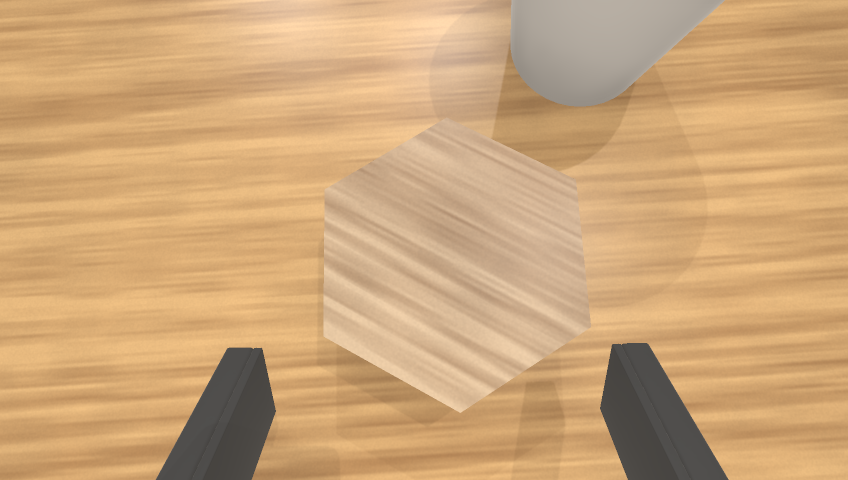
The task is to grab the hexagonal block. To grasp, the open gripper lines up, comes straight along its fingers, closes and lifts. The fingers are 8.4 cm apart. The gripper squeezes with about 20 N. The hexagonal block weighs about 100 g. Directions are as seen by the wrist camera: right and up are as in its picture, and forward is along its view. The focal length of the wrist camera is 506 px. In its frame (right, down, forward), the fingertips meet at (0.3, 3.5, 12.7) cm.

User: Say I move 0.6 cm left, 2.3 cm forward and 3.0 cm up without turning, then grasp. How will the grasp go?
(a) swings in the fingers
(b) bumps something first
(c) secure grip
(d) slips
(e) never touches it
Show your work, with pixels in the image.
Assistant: Open fingertips: (272, 257) and (556, 253)
Their height above the table: 2.9 cm
Way in: a finger hits the hexagonal block at (590, 321).
Answer: b

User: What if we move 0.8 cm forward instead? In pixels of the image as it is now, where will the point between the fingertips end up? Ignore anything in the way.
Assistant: (435, 369)

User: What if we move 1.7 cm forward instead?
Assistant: (434, 361)

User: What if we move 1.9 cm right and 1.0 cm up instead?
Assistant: (511, 339)

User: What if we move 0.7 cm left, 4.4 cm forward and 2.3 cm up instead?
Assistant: (413, 274)

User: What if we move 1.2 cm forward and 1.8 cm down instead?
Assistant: (435, 432)
